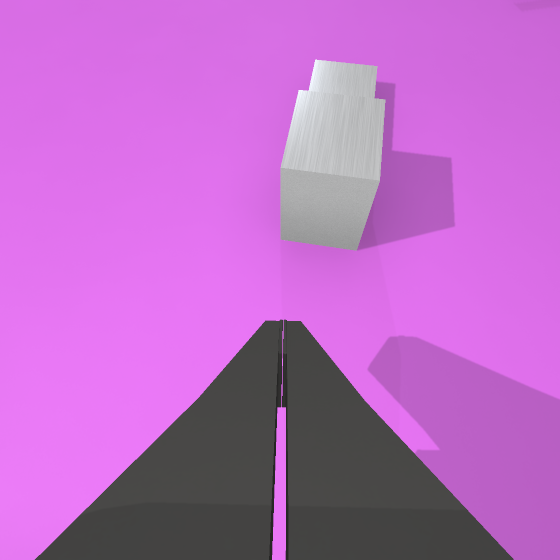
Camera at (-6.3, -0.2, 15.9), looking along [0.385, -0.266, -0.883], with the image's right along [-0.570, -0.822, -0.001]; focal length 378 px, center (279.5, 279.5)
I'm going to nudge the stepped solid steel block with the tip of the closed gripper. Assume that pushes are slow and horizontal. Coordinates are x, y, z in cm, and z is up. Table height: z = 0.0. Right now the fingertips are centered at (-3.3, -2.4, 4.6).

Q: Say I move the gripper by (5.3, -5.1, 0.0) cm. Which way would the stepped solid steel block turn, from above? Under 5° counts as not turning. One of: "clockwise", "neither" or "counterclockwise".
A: neither
